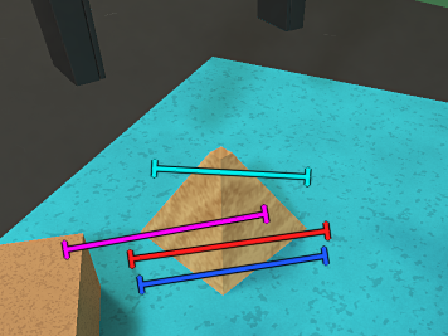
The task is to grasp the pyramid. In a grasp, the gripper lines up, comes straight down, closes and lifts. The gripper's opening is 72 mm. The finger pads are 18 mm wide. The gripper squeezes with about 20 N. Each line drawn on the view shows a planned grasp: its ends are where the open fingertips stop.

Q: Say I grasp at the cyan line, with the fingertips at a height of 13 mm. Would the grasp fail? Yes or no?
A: Yes
